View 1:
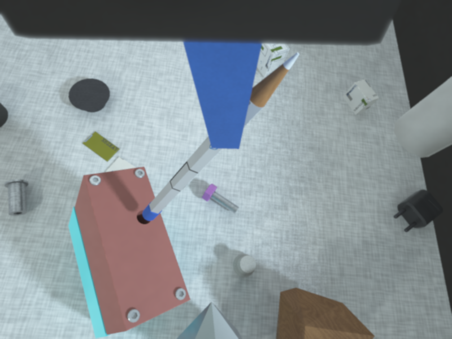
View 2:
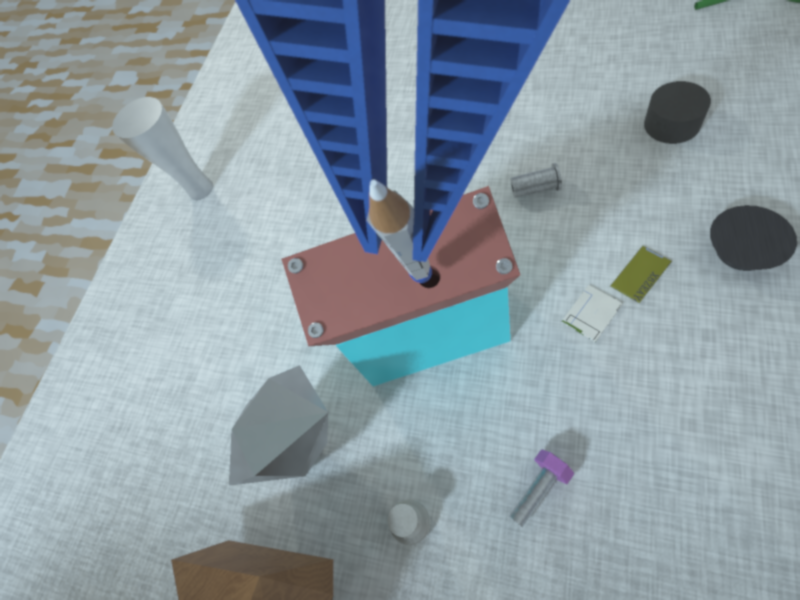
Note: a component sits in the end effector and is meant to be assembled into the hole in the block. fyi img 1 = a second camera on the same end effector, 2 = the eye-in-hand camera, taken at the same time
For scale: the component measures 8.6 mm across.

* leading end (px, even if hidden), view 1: (148, 214)
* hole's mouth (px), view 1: (144, 217)
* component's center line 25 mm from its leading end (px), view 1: (163, 198)
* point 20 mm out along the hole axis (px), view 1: (153, 205)
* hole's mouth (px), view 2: (428, 276)
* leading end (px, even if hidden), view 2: (420, 272)
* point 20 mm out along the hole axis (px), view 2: (426, 270)
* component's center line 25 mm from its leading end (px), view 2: (417, 265)
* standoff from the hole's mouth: 12 mm
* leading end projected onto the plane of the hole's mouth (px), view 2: (422, 275)
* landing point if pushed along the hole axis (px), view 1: (143, 221)
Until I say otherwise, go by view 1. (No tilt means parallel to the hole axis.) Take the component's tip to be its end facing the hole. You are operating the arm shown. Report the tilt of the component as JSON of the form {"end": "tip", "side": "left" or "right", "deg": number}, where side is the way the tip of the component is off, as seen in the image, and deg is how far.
{"end": "tip", "side": "left", "deg": 1.8}
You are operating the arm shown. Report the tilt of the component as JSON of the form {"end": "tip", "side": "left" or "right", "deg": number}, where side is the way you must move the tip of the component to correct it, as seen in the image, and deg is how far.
{"end": "tip", "side": "right", "deg": 1.8}
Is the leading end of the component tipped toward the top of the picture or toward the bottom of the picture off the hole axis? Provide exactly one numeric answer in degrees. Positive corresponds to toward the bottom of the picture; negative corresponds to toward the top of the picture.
0.6
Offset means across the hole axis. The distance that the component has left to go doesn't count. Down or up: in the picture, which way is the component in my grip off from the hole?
down
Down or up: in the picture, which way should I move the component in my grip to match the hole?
up
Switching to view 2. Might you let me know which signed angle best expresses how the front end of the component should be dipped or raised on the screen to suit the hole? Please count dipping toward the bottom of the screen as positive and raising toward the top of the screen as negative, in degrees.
+1.8°
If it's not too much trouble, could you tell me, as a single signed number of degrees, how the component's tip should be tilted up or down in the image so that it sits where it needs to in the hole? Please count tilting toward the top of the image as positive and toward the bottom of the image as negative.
-1.8°
